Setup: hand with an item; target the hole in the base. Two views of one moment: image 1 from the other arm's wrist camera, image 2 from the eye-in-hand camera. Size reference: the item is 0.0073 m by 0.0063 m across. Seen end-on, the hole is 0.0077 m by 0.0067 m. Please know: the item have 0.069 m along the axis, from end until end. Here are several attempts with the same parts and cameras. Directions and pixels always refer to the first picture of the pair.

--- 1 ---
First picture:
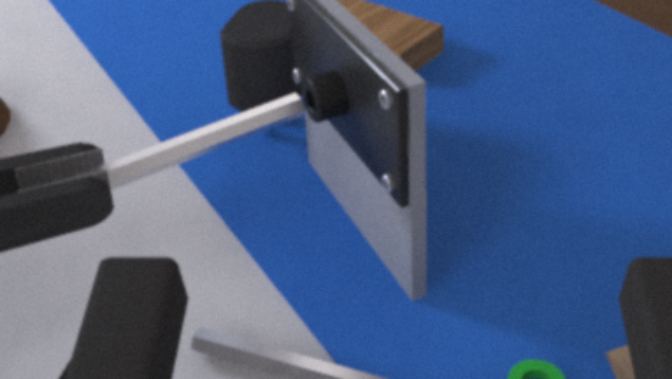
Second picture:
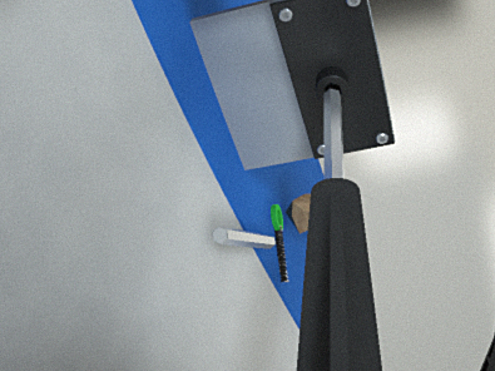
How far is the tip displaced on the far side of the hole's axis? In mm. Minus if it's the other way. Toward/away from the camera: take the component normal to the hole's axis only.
0.0

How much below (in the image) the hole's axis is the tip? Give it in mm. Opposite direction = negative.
0.1
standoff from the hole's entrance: 3.3 mm

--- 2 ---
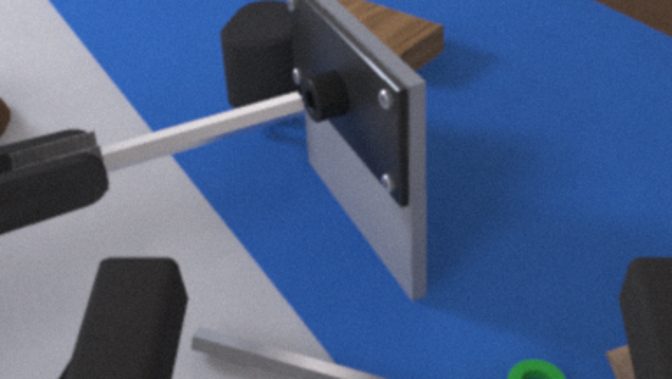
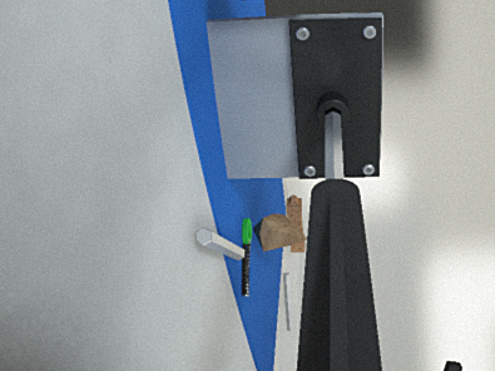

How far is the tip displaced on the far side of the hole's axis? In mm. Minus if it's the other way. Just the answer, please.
0.0

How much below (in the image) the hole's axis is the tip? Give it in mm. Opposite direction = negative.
0.0
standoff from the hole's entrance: 3.0 mm

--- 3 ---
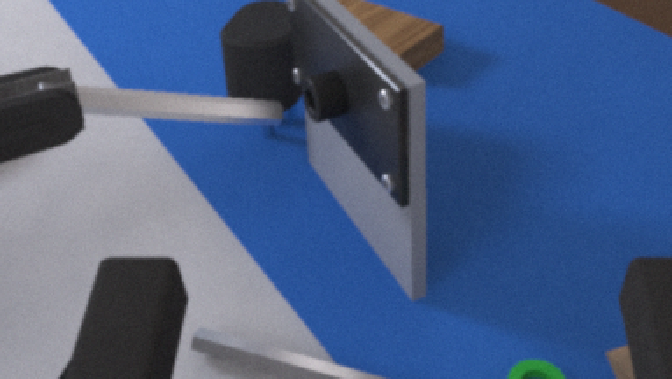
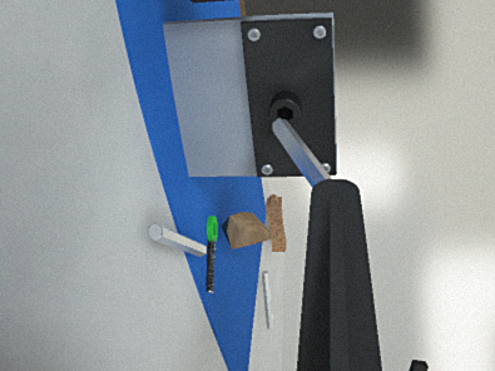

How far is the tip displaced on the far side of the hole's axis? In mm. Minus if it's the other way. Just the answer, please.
0.9

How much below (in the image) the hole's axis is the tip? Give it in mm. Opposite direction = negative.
1.2
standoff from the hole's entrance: 10.1 mm

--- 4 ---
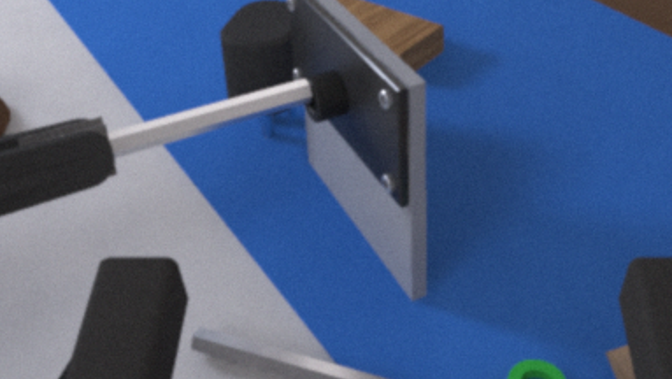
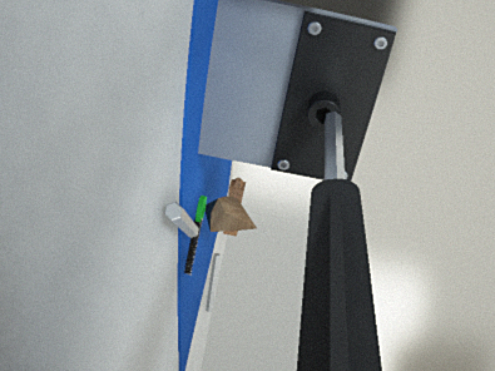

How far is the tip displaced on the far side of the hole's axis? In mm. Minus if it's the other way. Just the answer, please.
-2.3

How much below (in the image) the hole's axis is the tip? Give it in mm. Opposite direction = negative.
-3.2
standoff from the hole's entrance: 0.2 mm

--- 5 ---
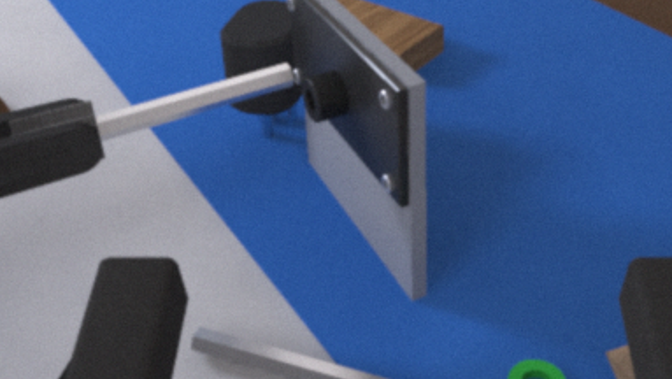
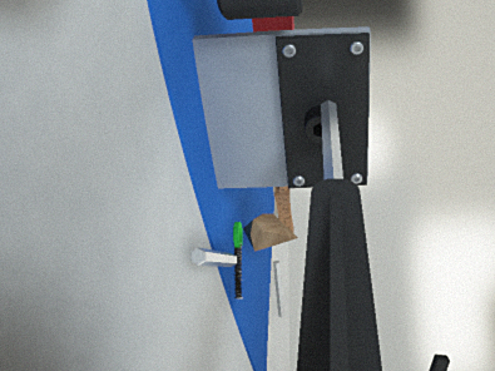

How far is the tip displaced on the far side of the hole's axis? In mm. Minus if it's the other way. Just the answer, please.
8.2

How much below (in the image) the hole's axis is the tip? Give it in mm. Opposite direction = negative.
-9.6
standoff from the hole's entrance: 1.3 mm

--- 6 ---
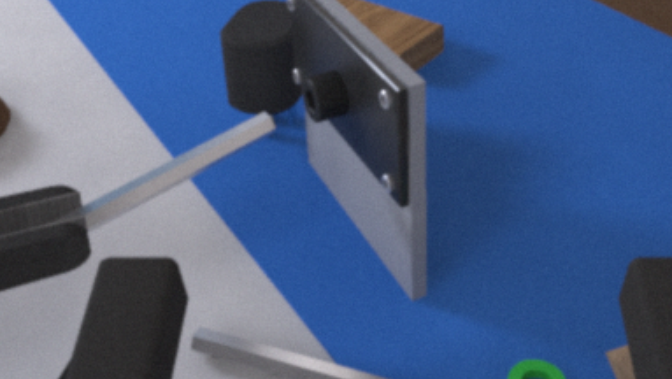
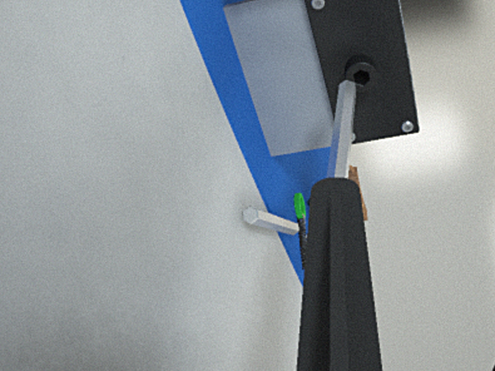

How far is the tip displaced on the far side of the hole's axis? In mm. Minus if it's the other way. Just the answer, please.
5.7

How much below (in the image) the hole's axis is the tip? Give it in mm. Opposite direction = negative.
2.8
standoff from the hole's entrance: 12.1 mm
